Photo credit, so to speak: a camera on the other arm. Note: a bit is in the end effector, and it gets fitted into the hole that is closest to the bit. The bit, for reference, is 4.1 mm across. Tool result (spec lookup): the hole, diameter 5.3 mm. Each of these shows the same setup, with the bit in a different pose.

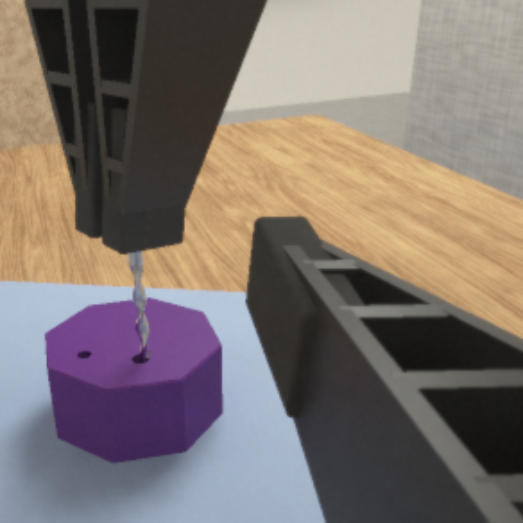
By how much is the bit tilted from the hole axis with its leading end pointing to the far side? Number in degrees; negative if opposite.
-2

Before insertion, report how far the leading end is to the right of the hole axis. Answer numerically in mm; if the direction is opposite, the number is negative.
+1.5

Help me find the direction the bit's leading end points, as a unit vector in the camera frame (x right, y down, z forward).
[0.09, 0.90, 0.43]

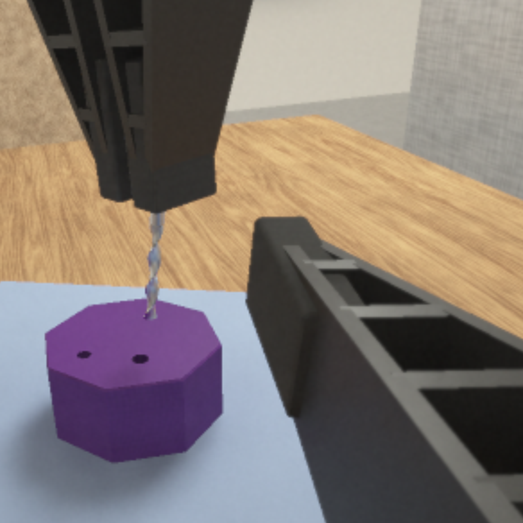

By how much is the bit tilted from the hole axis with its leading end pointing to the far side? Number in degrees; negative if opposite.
+3

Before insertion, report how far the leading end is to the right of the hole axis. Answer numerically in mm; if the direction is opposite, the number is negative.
+3.7

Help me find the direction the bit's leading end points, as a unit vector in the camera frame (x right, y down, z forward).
[-0.05, 0.86, 0.50]

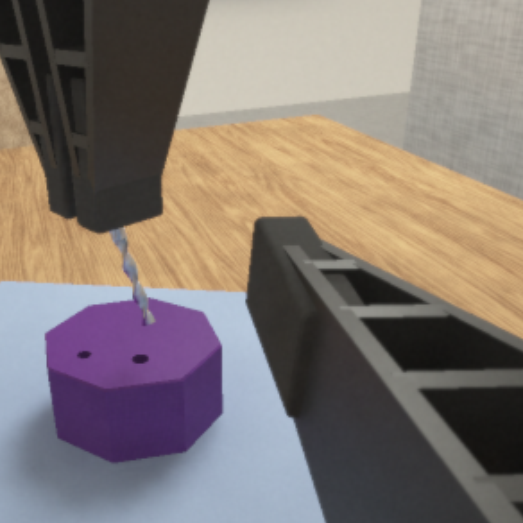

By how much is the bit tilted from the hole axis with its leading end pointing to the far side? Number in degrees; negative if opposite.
+9

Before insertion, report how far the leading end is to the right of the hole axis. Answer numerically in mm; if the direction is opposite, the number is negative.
+3.2

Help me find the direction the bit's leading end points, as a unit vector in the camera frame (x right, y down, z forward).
[0.28, 0.77, 0.57]
